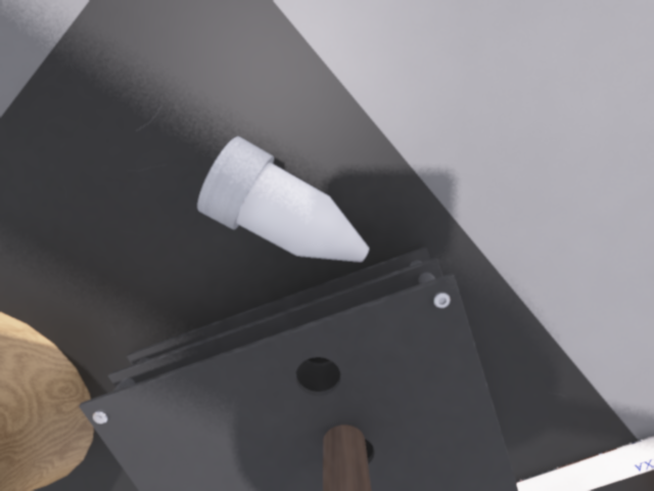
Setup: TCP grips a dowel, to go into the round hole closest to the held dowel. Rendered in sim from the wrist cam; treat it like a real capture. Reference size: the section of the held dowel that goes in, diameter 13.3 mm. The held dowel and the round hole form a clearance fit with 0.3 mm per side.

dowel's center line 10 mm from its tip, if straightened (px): [345, 467]
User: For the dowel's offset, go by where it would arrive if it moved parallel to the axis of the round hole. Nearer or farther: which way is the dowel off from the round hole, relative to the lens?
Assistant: Nearer
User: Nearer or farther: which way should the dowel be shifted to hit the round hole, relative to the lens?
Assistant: Farther
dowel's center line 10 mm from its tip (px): [345, 467]
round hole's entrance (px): [353, 452]
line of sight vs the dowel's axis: 46 deg
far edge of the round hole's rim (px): [354, 469]
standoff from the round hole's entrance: 0.1 mm
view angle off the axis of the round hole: 48 deg
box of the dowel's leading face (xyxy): [326, 425, 361, 452]
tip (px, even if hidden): [343, 438]
